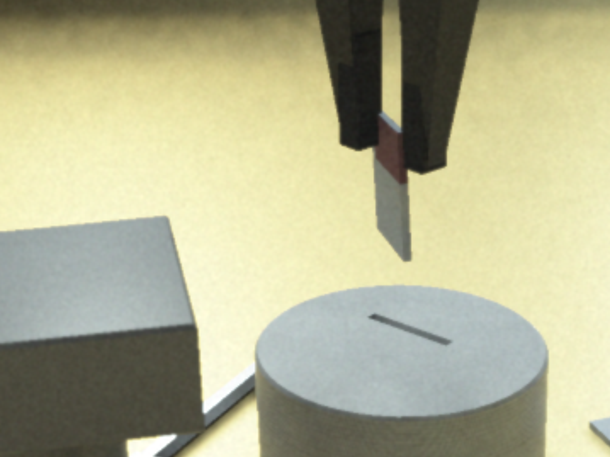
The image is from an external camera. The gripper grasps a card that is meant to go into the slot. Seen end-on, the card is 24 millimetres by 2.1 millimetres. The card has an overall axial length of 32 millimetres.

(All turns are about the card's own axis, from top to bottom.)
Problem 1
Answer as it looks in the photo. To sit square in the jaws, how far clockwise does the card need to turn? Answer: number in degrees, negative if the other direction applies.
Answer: -27
